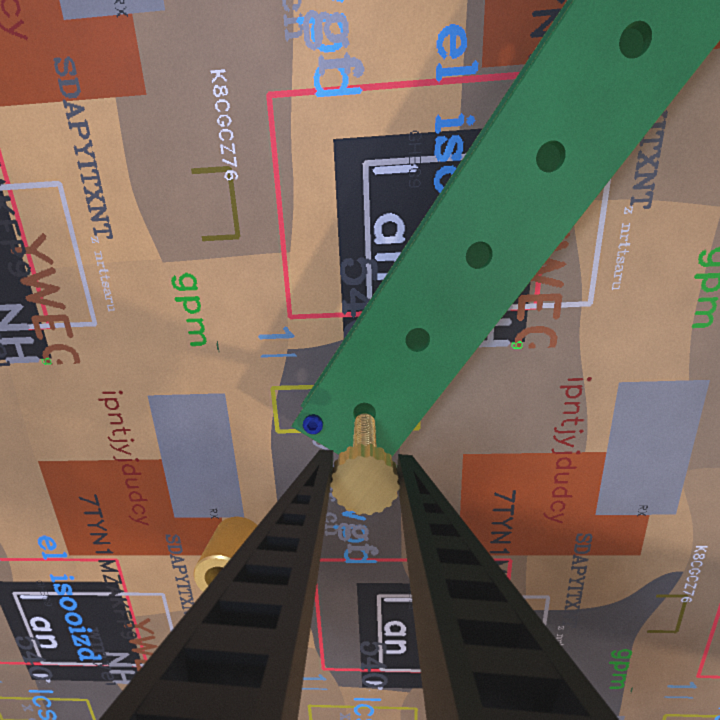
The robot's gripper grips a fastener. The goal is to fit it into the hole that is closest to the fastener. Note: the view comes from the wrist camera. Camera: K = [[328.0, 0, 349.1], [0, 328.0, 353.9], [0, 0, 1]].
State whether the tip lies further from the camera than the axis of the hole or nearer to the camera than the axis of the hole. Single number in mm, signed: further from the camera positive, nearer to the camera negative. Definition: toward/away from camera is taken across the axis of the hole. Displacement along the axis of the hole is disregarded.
-2
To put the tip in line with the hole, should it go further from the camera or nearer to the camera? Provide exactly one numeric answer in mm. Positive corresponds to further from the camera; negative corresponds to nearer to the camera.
+2
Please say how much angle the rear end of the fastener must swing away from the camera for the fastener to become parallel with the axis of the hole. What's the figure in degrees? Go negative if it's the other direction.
0
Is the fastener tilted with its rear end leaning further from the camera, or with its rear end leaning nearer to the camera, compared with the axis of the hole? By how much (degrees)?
0 degrees
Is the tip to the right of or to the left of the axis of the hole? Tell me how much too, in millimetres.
0 mm
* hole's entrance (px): [364, 413]
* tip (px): [364, 422]
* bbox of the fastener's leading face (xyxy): [354, 413, 374, 431]
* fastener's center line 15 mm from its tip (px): [364, 450]
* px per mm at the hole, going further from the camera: 2.8
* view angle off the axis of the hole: 25 degrees
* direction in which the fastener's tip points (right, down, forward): [0.04, -0.26, 0.96]
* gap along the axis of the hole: 10 mm
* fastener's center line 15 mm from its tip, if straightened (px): [364, 450]
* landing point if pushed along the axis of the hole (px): [364, 407]
